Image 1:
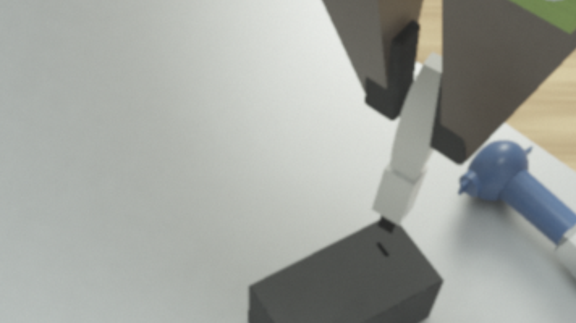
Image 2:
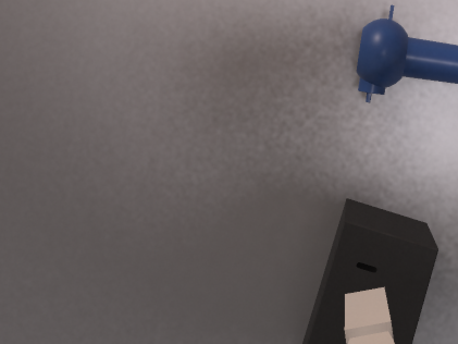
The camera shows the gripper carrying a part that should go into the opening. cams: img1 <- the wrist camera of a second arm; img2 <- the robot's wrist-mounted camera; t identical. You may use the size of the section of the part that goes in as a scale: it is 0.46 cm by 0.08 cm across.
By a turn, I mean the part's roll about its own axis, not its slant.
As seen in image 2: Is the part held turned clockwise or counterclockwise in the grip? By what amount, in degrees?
9° counterclockwise
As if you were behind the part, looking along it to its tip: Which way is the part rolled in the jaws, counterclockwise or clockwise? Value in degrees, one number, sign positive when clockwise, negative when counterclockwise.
-9
